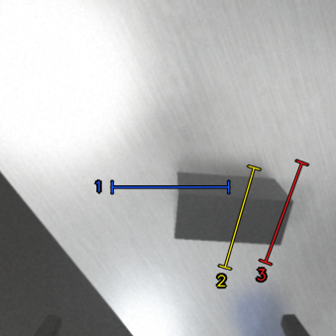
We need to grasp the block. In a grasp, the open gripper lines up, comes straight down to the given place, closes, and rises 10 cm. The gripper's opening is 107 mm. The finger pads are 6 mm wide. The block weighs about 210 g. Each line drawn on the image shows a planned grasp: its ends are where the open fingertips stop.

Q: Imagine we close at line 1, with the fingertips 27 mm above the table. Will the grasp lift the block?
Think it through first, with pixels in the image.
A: Open fingertips: (112, 187) and (228, 187)
Way in: a finger hits the block at (233, 202).
Answer: No.
